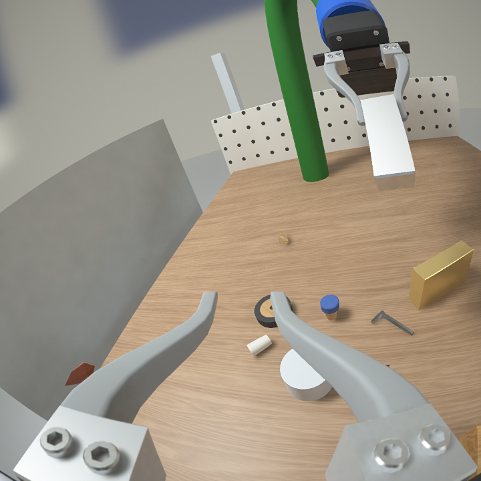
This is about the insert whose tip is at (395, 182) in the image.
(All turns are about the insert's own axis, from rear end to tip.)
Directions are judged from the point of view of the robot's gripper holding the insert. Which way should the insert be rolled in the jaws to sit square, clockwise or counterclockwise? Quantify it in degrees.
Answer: 5 degrees counterclockwise
